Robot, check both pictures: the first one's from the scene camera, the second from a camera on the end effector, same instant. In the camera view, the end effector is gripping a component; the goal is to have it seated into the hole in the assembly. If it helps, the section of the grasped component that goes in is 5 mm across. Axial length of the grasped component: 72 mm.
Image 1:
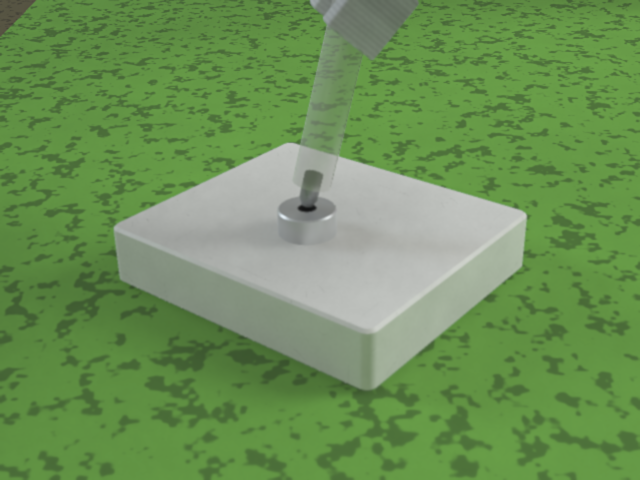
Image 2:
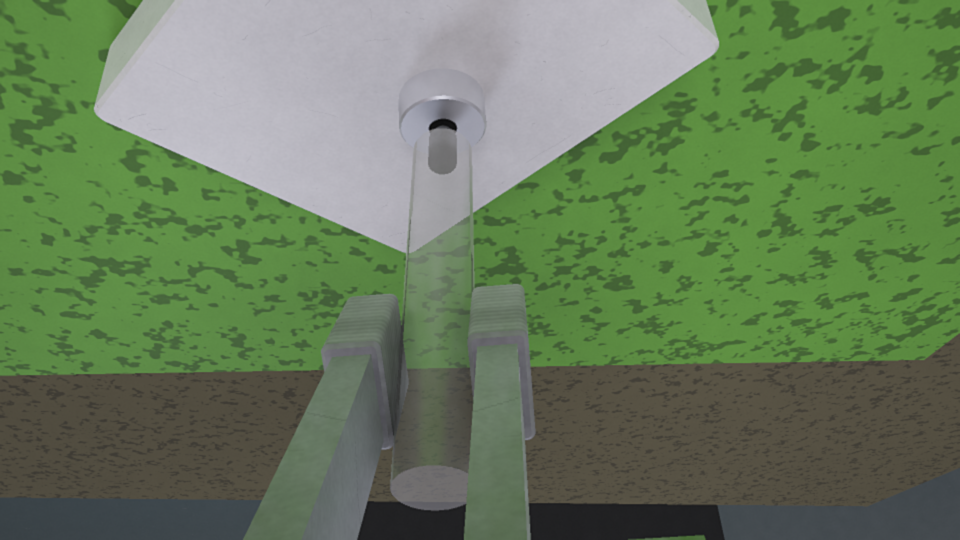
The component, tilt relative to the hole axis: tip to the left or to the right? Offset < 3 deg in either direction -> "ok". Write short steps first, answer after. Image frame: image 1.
Tip at (306, 204)
30 mm back along its center line: (331, 98)
If it were straight, that would be at (304, 97)
The difference has a component of 27.0 px to the right
At about 3.93 px/mm, that's 27.0 / 3.93 = 6.9 mm
Its back end leans asin(6.9 / 30) = 13° that way, so its tip points to the left
Answer: left

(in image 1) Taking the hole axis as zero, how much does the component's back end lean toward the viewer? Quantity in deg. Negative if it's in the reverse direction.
-3

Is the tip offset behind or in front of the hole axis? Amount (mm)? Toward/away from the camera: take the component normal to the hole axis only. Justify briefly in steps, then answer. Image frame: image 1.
Image 1: tip at (306, 204), hole at (307, 208)
Image 2: tip at (443, 132), hole at (442, 128)
Let g be the gap along the axis, d the offset away from image 1's camera, and s the offset to the right in image 1
s ≈ 0.0 mm
In image 1 it looks 0.9 mm out along the axis: 0.9 g + 0.44 d = 0.9
In image 2 it looks 0.0 mm across the axis (right is positive): -1.0 d + 0.07 s = 0.0
Solving: g = 1.0 mm, d = 0.0 mm
Answer: 0.0 mm
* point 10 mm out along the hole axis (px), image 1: (306, 173)
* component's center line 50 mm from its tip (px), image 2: (437, 344)
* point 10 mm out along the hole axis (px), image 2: (444, 171)
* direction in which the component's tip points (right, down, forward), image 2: [-0.02, -0.71, 0.70]
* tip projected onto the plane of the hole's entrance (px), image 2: (442, 128)
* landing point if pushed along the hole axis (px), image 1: (306, 208)

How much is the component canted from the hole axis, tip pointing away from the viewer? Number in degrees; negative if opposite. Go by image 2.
13

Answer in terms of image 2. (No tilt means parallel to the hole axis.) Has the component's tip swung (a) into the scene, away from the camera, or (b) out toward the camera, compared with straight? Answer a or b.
a
